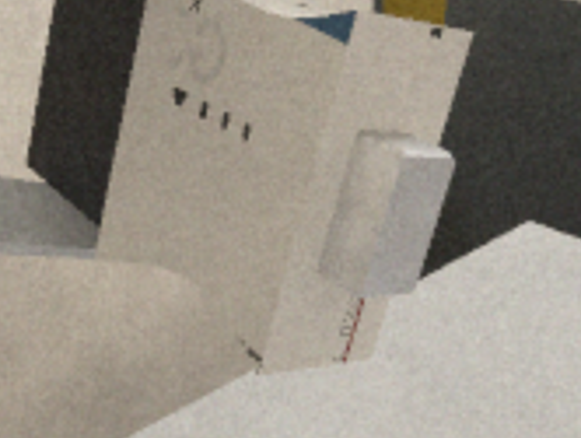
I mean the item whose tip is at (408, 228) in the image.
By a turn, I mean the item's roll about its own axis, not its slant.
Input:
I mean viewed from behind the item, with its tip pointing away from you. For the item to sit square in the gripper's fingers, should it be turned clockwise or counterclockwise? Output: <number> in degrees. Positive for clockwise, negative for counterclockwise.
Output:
9
